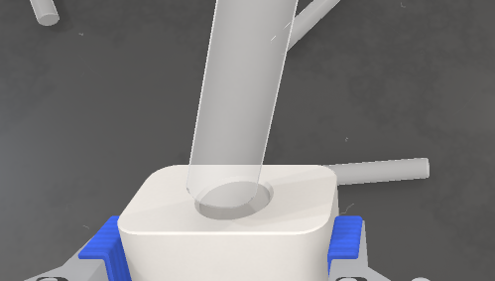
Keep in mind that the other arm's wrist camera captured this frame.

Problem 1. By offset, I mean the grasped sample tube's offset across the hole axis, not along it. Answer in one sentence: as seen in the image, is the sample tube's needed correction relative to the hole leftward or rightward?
Its needed correction is rightward.

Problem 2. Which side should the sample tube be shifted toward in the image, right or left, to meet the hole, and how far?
Right, 3 mm

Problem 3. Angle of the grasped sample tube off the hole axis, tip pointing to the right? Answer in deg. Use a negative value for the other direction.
-16.1

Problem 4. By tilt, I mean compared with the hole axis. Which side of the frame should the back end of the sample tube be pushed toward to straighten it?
Left

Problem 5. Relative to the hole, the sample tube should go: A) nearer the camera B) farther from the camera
B

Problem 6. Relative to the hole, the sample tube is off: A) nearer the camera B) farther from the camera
A

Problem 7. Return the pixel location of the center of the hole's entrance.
[234, 196]

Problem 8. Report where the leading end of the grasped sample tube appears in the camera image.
[221, 190]

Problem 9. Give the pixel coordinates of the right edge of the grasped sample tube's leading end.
[251, 192]

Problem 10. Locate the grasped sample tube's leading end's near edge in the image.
[223, 208]

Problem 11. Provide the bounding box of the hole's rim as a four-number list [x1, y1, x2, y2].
[198, 178, 269, 217]

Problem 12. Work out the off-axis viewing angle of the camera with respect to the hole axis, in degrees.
57.0 degrees

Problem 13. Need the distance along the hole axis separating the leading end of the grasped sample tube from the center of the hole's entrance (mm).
6 mm

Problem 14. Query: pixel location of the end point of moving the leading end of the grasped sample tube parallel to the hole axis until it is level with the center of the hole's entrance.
[224, 211]
